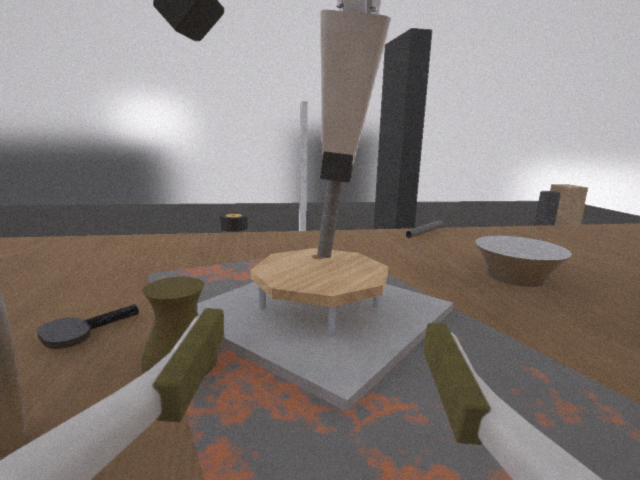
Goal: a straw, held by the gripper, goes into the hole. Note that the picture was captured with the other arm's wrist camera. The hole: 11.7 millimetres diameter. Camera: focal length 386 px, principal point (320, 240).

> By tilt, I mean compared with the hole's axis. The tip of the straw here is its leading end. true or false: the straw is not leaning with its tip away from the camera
true
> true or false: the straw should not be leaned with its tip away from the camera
false
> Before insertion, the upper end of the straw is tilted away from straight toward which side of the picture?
Right
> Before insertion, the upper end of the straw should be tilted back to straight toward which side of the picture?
Left
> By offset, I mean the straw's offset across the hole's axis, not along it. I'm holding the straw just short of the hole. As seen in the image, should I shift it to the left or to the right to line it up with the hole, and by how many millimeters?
To the left, 3.6 mm
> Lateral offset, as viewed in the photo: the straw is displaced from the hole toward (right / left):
Right
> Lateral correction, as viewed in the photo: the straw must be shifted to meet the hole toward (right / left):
Left
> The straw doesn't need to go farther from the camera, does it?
Yes, it does.
